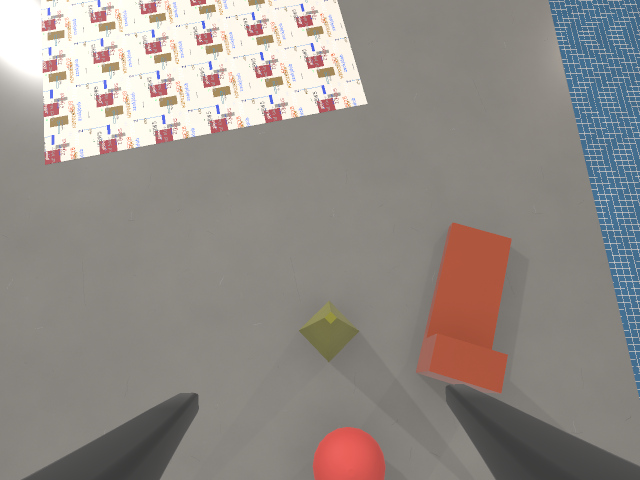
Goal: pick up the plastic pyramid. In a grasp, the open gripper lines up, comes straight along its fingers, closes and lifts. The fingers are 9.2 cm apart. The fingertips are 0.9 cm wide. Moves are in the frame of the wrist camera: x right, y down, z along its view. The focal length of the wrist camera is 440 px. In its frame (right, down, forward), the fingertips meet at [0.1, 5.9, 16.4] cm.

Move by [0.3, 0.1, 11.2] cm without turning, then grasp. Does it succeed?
No.

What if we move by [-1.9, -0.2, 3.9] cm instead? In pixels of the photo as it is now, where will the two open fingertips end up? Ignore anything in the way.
[180, 365] and [379, 359]

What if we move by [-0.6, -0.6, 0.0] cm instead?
[183, 385] and [430, 377]
